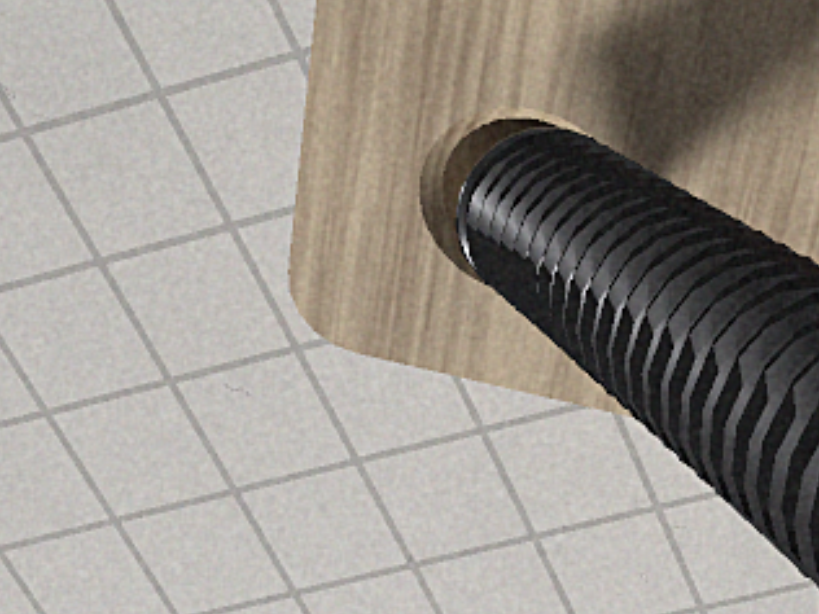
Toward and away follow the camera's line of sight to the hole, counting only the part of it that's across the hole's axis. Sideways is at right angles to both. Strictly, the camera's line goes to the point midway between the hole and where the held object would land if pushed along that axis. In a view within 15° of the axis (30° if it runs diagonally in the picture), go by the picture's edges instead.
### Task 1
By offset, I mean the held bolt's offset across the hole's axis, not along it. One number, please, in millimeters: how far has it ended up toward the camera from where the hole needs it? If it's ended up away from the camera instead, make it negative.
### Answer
+4.8 mm

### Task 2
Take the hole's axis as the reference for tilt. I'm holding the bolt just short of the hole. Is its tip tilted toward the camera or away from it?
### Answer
Away from the camera.

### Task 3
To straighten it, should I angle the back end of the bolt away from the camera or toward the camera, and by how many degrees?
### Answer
Away from the camera, 25 degrees

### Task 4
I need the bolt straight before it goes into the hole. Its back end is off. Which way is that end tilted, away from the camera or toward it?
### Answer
Toward the camera.

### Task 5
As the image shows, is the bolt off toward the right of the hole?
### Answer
Yes

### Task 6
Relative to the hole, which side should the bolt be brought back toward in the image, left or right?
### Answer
Left

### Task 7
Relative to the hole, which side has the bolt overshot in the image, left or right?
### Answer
Right

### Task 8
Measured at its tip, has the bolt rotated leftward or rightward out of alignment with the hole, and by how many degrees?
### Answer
Leftward, 24°

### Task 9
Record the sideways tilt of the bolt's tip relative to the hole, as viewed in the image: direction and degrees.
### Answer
Left, 24°
